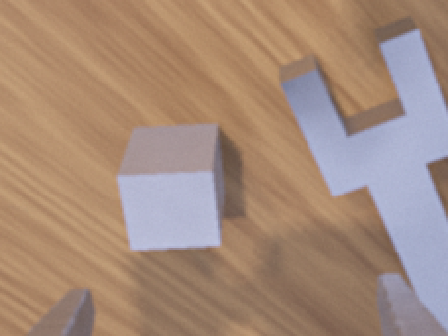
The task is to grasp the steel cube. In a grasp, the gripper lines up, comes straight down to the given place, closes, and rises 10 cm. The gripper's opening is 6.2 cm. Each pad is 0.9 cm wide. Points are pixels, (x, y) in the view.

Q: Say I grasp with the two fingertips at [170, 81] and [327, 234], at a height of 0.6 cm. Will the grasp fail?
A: Yes
